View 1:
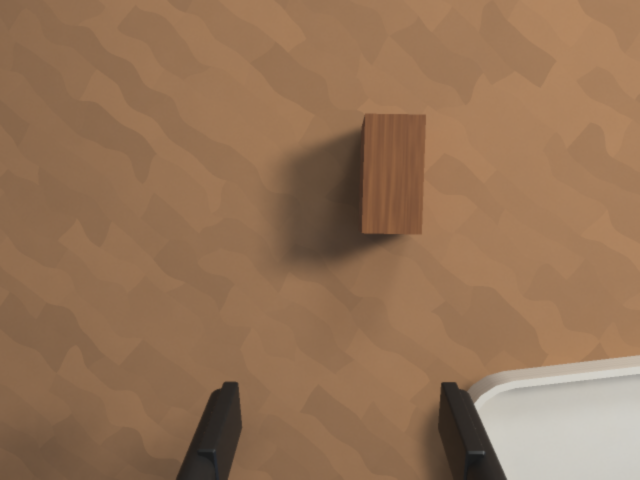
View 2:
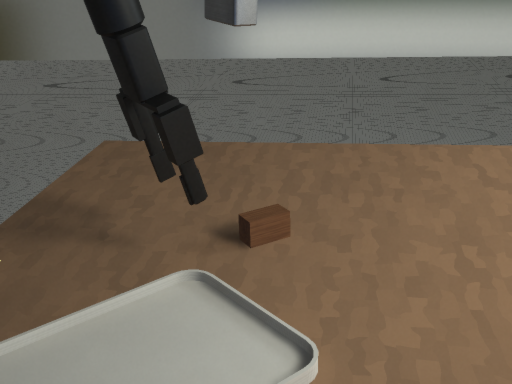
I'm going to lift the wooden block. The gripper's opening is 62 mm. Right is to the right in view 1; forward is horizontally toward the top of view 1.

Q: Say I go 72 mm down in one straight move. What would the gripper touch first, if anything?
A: The table
